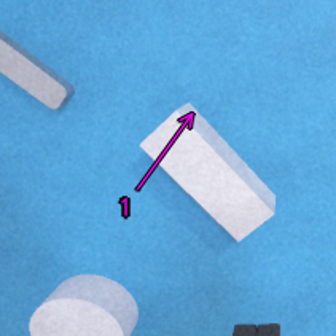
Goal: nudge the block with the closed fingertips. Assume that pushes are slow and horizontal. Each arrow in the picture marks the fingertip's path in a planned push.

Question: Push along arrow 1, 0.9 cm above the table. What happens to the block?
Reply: It slides, and turns clockwise by about 40° (seen from above).
